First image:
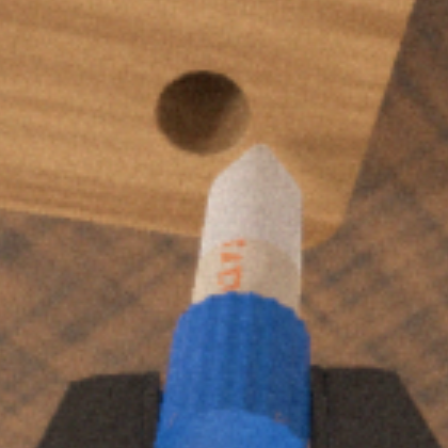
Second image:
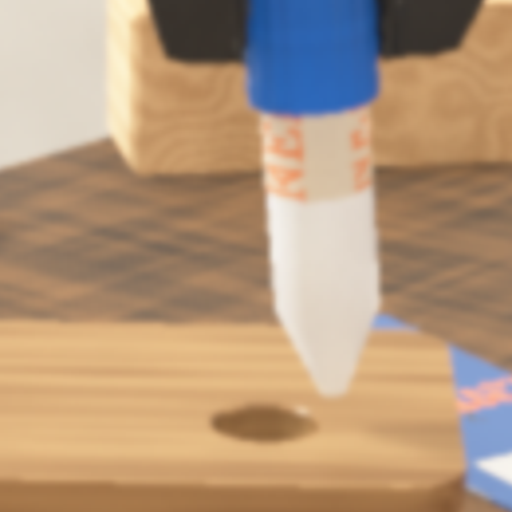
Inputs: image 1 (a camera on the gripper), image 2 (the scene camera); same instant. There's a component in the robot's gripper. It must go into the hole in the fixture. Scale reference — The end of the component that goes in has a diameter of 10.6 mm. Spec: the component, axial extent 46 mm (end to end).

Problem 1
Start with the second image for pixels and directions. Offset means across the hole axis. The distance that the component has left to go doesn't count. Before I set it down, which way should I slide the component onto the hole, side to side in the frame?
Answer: Left

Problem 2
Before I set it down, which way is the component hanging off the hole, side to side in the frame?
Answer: Right

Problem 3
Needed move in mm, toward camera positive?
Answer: -1.3 mm

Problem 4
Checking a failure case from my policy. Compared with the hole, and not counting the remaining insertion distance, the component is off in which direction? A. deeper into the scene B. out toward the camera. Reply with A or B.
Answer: B

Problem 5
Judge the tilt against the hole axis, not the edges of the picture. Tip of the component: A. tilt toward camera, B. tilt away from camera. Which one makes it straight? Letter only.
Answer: A

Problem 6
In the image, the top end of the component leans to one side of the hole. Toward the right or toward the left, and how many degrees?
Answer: Toward the left, 5.1°

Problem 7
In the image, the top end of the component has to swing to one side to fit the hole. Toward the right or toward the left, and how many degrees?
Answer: Toward the right, 5.1°
